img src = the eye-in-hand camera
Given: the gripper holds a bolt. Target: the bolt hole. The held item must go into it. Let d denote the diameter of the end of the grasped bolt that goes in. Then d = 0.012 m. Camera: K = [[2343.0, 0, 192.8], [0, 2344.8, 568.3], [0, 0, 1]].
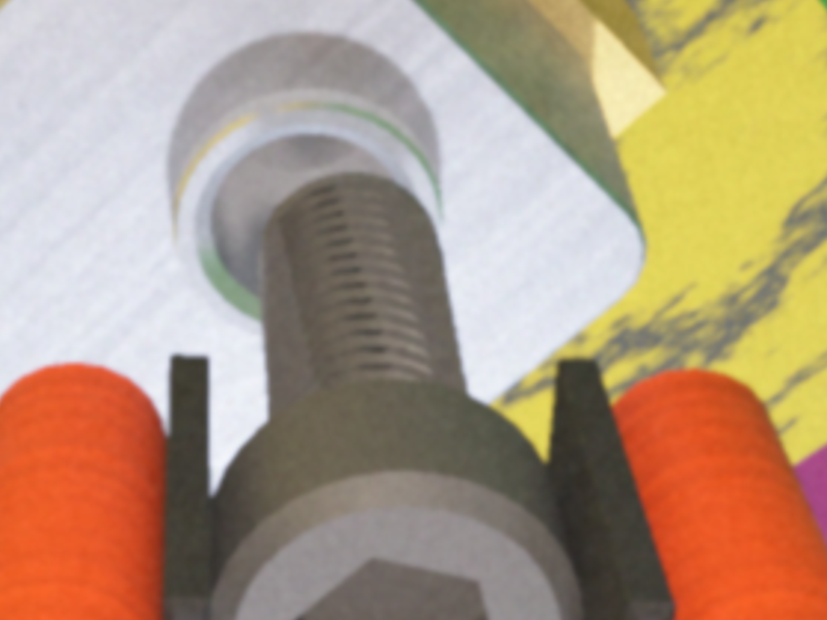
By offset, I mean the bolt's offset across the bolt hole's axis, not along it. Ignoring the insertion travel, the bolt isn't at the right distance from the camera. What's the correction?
Move it farther from the camera.

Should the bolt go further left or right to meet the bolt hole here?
left

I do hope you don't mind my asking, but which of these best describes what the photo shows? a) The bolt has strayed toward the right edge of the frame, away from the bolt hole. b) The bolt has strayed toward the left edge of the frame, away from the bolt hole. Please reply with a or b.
a
